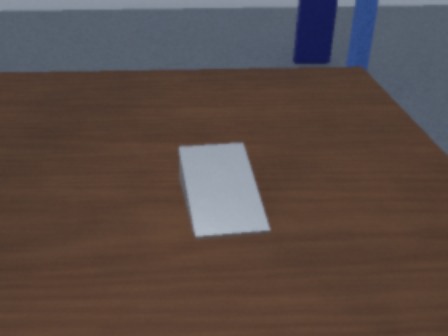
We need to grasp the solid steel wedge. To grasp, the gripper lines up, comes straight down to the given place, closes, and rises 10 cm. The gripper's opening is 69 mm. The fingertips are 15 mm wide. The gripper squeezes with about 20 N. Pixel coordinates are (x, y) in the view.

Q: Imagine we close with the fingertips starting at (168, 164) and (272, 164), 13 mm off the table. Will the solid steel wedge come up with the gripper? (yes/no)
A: yes
